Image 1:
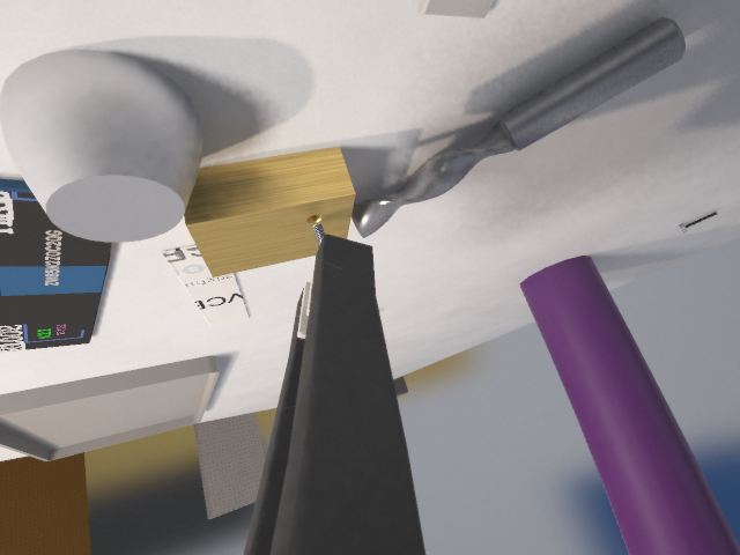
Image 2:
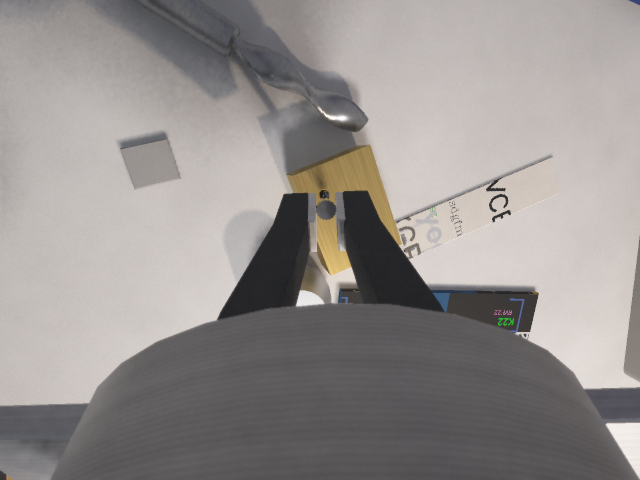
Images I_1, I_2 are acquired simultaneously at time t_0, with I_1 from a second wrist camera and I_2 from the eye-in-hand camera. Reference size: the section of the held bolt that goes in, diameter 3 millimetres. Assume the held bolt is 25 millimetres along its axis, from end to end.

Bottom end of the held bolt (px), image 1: (317,226)
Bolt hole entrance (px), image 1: (314,219)
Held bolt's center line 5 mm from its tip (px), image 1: (321,238)
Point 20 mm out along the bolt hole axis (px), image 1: (331,278)
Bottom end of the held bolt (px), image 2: (325,194)
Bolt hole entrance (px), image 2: (324,194)
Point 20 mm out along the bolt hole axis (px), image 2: (337,199)
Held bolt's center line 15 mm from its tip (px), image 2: (325,203)
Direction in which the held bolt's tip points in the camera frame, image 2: [0.01, -0.33, 0.94]
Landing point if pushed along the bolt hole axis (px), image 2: (324,193)
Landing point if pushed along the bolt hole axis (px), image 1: (315,219)

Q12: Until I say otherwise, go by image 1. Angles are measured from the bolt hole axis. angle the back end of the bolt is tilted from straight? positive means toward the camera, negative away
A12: +15°

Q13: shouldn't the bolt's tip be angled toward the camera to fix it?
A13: yes
